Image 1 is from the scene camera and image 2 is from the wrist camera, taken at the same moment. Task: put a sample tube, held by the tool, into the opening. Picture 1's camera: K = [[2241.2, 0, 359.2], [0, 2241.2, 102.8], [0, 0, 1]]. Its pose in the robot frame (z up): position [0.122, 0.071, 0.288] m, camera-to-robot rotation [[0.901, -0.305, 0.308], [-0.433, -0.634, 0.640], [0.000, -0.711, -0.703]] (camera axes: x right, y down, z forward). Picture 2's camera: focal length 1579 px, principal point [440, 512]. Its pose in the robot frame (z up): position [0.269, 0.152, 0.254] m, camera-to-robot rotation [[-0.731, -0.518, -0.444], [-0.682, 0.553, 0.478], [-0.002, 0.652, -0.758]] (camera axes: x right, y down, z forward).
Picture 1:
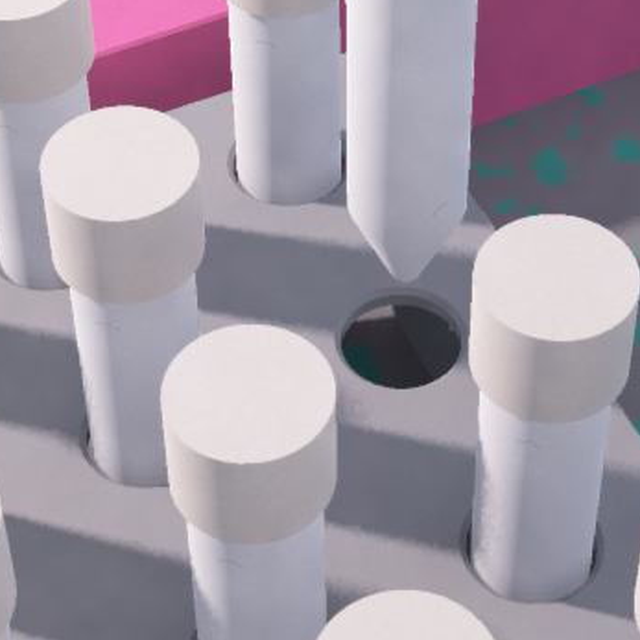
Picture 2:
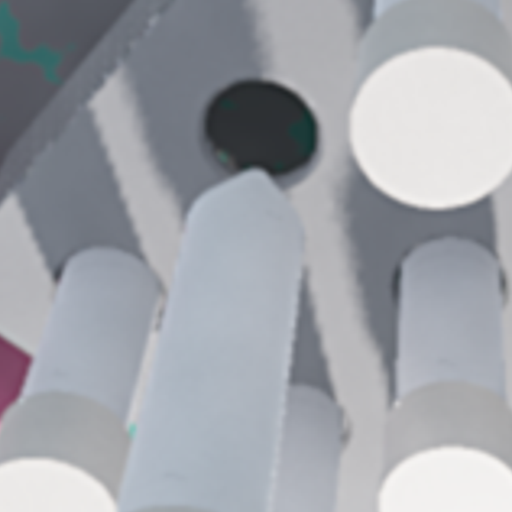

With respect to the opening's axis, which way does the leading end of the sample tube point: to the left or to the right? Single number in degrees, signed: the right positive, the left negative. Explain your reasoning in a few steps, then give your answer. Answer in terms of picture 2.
Leading end at [255, 182]
50 mm back along its center line: [215, 396]
If it were straight, that would be at [216, 396]
The difference has a component of 0.6 px to the left
At about 8.78 px/mm, that's 0.6 / 8.78 = 0.1 mm
Its tail end leans asin(0.1 / 50) = 0° that way
Answer: 0
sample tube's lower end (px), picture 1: [405, 271]
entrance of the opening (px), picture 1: [401, 337]
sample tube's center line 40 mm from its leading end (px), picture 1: [410, 57]
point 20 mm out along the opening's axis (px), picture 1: [402, 242]
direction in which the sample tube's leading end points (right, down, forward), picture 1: [0.00, 0.71, 0.70]
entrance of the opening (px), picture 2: [261, 135]
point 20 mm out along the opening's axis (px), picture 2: [248, 204]
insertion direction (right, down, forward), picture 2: [0.00, -0.65, 0.76]
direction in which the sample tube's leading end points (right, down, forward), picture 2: [0.00, -0.65, 0.76]
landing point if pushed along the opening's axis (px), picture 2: [265, 131]
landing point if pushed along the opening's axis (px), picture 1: [403, 341]
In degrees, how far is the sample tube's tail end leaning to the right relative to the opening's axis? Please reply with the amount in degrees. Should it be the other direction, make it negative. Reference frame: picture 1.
0
